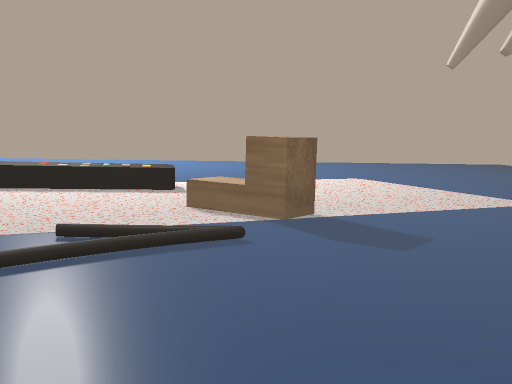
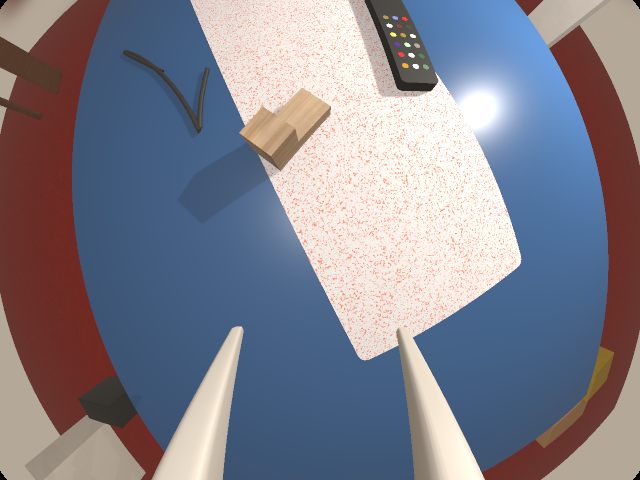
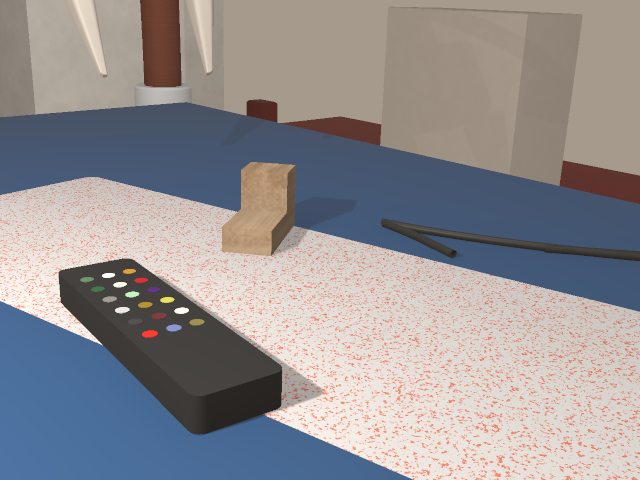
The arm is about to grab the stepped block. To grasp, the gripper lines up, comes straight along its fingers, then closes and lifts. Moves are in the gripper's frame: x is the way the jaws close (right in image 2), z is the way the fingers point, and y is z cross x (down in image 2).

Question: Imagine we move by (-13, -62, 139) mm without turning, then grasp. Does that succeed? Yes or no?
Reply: No

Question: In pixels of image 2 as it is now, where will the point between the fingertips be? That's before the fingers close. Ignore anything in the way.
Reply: (306, 140)

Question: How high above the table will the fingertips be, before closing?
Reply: 21 mm
